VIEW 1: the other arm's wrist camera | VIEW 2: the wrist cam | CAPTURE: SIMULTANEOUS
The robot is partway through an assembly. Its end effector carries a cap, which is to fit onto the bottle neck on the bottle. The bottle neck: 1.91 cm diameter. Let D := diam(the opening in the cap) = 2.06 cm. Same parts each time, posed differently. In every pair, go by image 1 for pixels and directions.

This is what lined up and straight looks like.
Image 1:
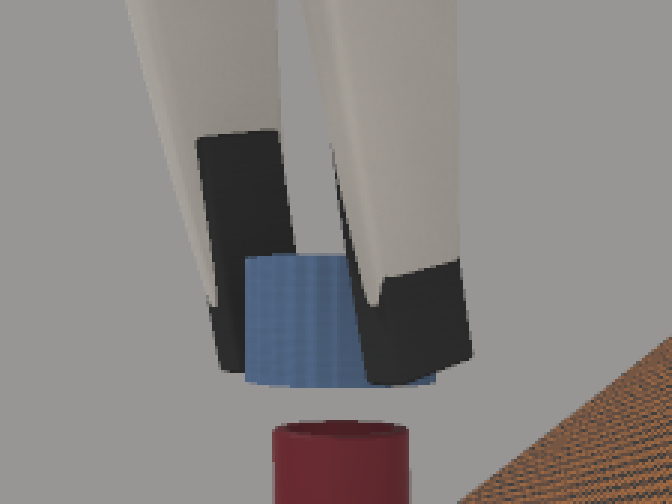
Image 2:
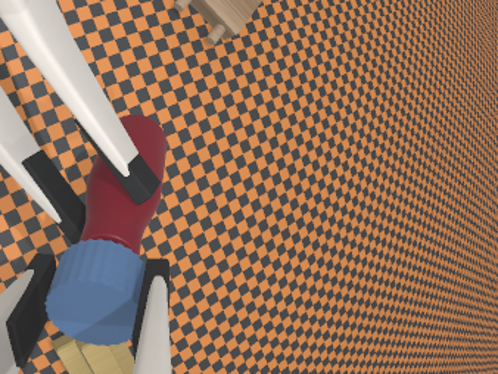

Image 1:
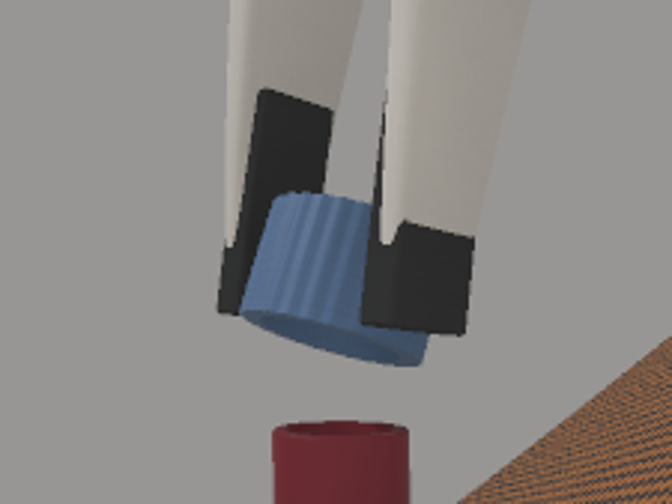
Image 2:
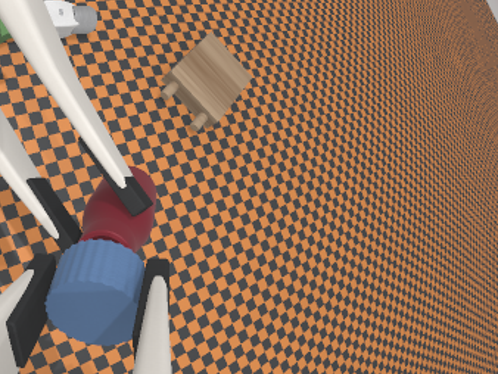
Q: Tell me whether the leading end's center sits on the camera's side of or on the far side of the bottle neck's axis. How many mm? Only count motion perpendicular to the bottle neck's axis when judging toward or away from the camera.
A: 1.1 mm to the far side
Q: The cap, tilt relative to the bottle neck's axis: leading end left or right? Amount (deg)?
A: 15.2° left
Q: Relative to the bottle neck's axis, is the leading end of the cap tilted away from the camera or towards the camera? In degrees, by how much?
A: 10.0° towards
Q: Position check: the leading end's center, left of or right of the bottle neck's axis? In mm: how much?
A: 1.4 mm left
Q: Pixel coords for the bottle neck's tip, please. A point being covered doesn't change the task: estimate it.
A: (340, 428)

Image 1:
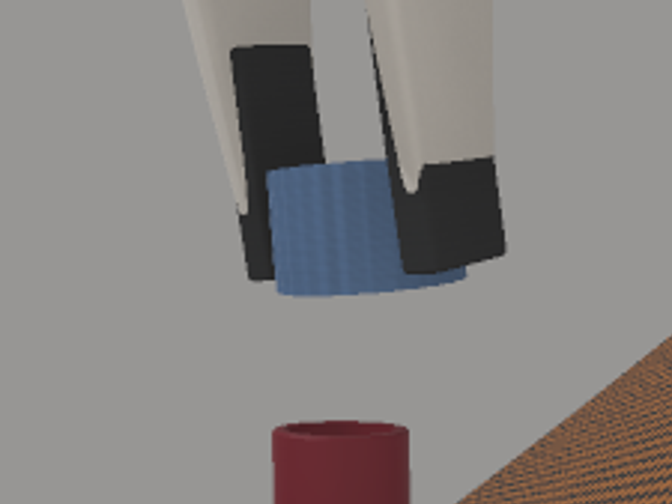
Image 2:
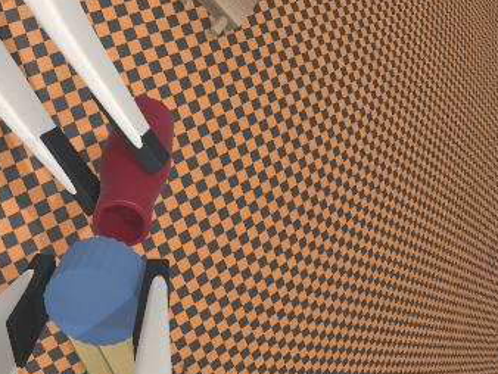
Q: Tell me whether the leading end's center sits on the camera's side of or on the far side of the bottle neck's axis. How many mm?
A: 0.4 mm to the far side
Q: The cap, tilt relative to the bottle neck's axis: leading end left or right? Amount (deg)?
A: 5.3° right
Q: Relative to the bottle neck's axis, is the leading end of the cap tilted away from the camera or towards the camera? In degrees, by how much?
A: 7.5° away
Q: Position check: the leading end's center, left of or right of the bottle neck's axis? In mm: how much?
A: 4.3 mm right
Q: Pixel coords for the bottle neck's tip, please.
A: (340, 428)

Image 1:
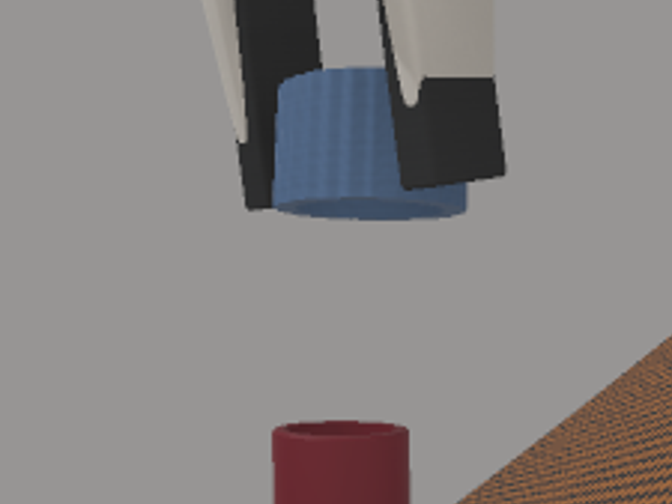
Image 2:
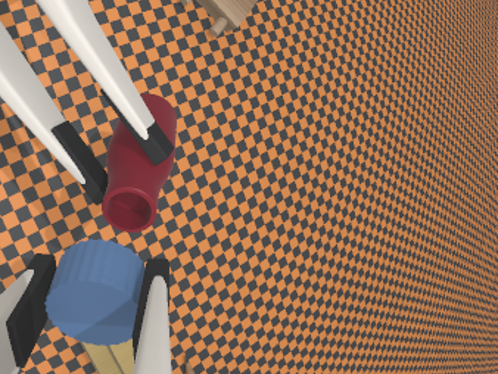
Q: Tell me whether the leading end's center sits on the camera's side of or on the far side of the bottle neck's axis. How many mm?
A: 2.1 mm to the camera's side
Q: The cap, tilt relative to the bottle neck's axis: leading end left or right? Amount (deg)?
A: 0.4° left
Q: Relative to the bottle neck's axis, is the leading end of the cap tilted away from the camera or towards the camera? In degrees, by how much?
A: 0.0°
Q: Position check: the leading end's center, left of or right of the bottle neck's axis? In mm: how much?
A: 3.9 mm right
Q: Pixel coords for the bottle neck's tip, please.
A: (340, 428)

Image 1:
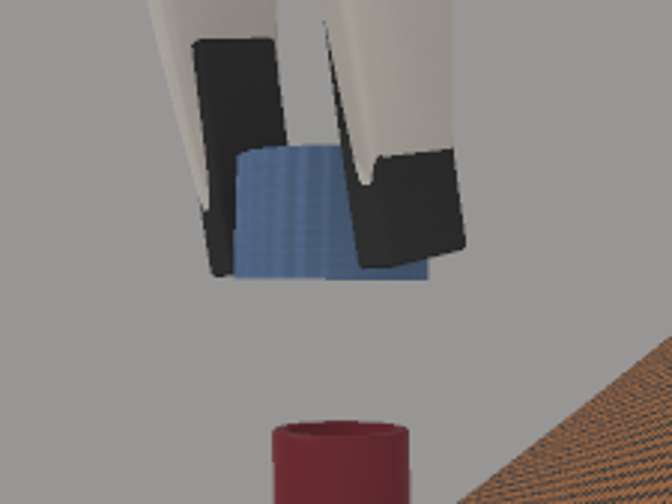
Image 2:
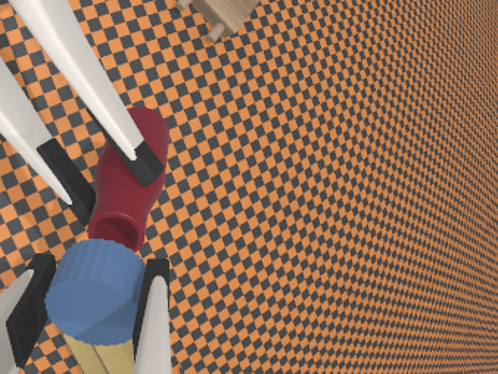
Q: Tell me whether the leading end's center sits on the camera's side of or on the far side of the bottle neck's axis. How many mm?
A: 1.3 mm to the camera's side
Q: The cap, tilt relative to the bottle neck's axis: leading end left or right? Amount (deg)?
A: 0.1° left
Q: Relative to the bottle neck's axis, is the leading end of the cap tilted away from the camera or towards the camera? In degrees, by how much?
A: 2.5° away
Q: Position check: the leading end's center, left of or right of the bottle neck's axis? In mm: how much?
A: 1.3 mm left
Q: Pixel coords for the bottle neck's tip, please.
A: (340, 428)
